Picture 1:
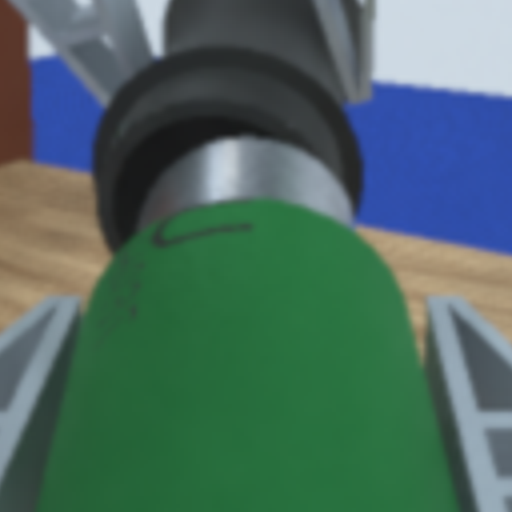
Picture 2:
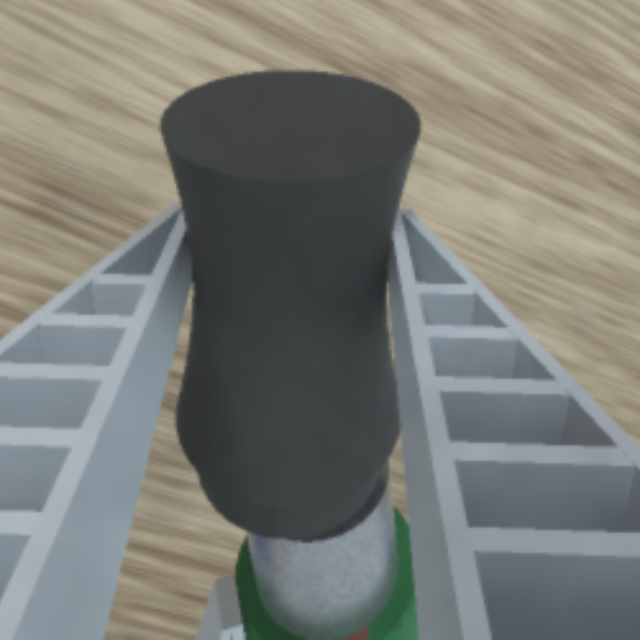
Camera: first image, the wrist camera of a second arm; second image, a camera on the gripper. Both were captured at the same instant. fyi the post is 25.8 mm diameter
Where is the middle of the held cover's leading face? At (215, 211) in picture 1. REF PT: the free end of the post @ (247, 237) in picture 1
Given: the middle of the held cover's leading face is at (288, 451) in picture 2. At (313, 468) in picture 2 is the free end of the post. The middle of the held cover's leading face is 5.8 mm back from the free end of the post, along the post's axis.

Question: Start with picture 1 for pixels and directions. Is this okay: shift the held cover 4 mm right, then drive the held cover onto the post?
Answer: No. Swing the held cover's back end 7° left, pivoting on its leading end. Then make that move, and slide it straight on.
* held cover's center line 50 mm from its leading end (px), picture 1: (258, 63)
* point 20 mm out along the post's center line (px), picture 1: (246, 166)
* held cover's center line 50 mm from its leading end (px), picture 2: (290, 185)
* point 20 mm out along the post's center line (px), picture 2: (300, 374)
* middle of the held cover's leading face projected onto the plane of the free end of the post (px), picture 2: (292, 478)
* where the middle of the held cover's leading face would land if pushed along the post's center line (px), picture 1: (214, 234)

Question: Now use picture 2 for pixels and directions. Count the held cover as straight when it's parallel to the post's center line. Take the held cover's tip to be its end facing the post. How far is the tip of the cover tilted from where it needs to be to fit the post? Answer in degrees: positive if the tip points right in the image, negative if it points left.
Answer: -7°
